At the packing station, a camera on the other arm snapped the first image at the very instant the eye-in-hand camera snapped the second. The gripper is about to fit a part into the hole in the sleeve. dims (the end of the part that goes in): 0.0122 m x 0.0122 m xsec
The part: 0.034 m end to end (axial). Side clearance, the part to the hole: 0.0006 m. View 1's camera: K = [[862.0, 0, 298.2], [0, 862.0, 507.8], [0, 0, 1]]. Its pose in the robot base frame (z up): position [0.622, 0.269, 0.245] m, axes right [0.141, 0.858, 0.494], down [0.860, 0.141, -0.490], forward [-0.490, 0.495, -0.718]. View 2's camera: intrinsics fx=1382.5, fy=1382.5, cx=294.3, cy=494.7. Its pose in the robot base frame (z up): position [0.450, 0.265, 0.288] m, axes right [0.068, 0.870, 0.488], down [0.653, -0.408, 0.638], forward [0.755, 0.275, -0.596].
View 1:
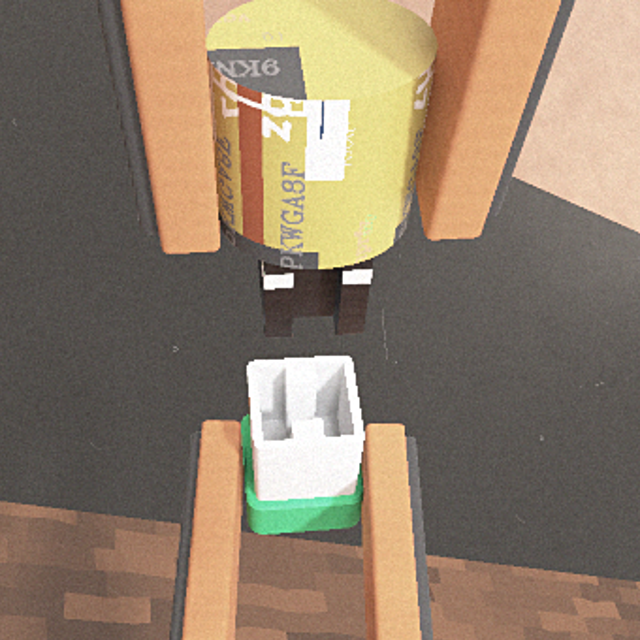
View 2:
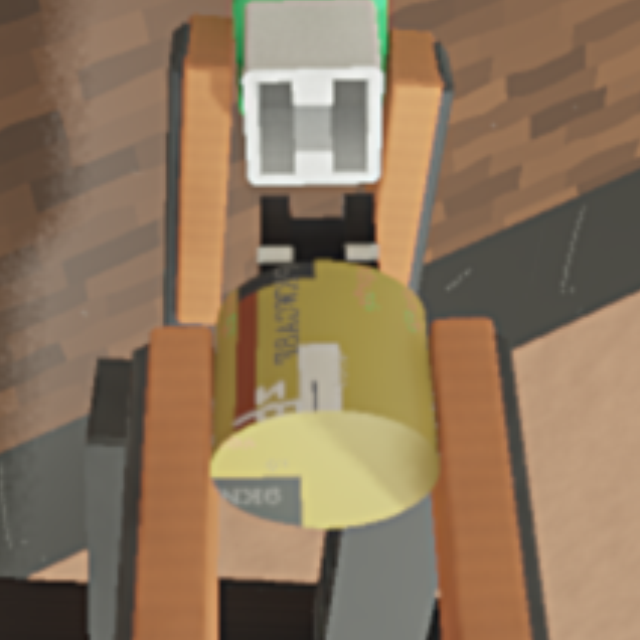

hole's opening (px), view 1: [304, 400]
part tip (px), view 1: [309, 300]
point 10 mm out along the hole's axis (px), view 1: [306, 357]
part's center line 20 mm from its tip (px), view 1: [315, 170]
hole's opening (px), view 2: [313, 128]
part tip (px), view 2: [317, 236]
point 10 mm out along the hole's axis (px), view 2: [315, 180]
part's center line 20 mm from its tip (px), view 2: [321, 364]
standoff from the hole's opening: 20.6 mm
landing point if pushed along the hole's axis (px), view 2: [313, 124]
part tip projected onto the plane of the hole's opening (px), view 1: [304, 397]
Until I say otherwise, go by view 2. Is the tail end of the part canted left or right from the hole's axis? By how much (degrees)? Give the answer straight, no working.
0°
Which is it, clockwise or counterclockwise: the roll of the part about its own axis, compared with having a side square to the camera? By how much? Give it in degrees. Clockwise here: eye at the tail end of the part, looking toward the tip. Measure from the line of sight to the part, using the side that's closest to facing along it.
1° clockwise
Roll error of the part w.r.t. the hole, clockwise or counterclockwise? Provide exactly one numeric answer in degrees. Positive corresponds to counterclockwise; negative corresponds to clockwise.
0
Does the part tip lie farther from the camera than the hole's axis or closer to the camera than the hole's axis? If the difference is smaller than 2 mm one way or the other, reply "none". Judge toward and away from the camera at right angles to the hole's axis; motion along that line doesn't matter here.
none
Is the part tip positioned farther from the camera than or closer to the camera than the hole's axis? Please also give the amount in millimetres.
0.5 mm closer
